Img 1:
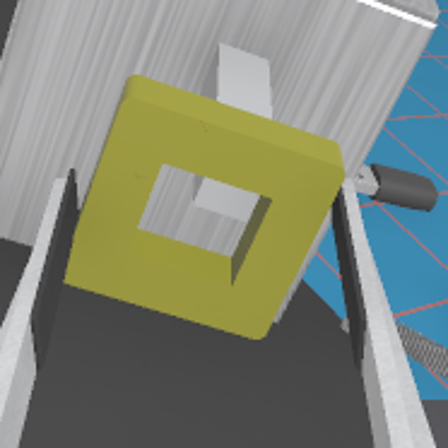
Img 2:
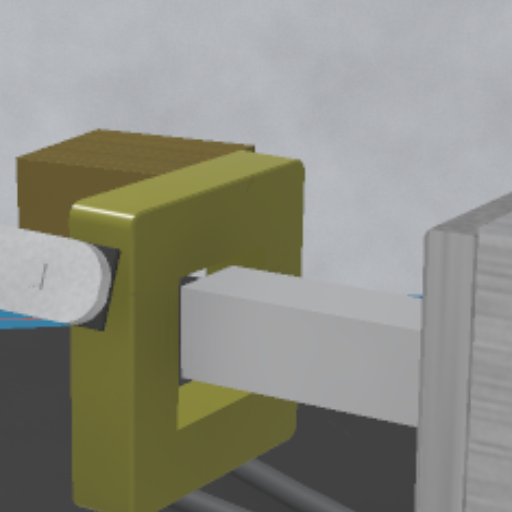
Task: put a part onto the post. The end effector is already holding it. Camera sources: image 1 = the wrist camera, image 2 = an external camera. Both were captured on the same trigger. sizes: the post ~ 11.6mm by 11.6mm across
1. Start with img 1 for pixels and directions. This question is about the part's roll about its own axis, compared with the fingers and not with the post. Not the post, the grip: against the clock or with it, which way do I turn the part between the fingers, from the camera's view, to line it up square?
against

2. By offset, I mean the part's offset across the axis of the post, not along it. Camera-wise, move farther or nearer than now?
Nearer

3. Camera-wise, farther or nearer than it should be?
Farther

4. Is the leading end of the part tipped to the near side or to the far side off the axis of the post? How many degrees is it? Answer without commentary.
far side, 1°

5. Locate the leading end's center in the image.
(199, 199)

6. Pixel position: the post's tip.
(233, 189)

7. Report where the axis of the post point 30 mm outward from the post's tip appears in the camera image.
(232, 291)

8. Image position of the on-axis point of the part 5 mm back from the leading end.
(199, 214)

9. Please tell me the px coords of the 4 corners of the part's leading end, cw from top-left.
(129, 70), (344, 143), (261, 311), (64, 252)

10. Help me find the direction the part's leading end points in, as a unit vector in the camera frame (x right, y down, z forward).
[0.00, -0.51, 0.86]

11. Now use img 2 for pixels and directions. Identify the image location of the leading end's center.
(222, 336)

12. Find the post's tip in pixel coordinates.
(207, 320)

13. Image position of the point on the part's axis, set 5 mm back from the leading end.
(189, 329)

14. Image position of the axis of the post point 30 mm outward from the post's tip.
(19, 285)

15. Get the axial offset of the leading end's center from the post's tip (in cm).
0.12 cm

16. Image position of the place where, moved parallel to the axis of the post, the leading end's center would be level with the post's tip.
(229, 337)

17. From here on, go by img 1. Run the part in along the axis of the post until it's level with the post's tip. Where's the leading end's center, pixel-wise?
(200, 196)

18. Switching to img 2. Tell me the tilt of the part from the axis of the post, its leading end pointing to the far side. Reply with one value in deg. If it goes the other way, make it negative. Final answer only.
0

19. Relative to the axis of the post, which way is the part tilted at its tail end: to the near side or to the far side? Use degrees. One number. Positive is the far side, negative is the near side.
0
